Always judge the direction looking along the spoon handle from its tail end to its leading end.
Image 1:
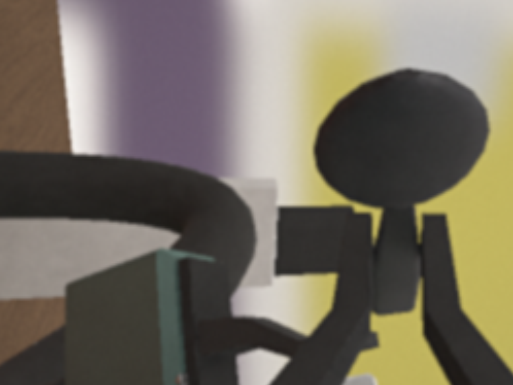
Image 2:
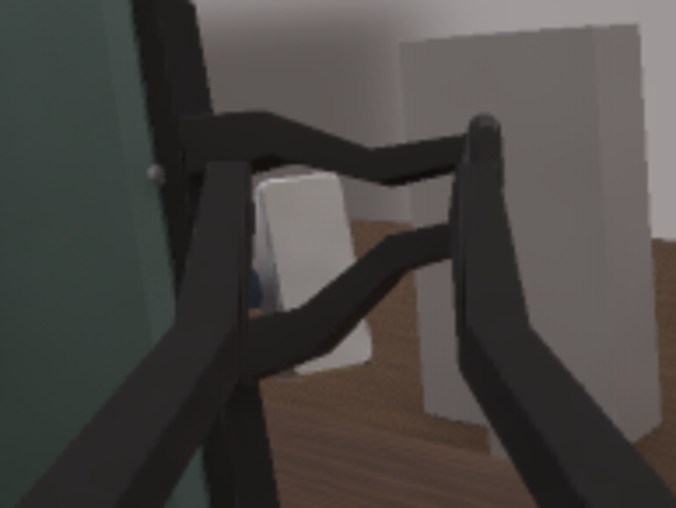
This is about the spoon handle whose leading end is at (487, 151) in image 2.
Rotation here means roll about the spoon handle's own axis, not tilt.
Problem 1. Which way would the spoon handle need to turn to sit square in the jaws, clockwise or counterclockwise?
clockwise
